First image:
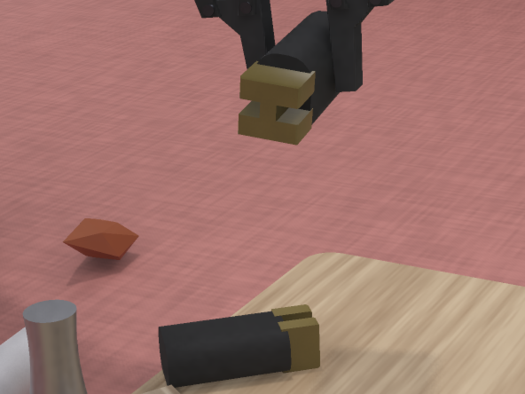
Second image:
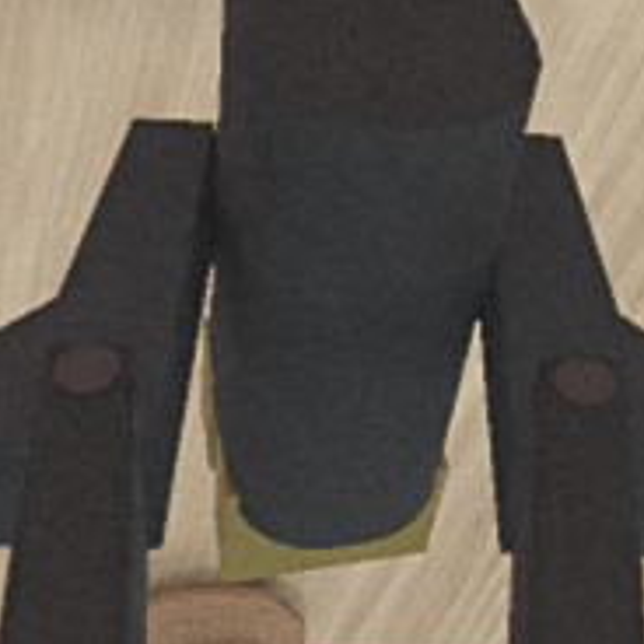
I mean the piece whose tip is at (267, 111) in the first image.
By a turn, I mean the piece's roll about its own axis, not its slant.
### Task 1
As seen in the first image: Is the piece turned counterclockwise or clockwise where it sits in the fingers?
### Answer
Clockwise
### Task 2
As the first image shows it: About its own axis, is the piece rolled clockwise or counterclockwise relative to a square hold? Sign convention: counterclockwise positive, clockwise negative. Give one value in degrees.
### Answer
-12
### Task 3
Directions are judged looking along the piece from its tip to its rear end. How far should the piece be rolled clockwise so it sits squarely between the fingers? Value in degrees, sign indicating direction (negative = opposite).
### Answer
-12
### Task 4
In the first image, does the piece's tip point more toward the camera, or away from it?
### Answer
Toward
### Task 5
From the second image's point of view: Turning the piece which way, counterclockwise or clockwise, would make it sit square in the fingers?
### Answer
Clockwise
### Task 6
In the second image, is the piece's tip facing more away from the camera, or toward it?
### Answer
Away
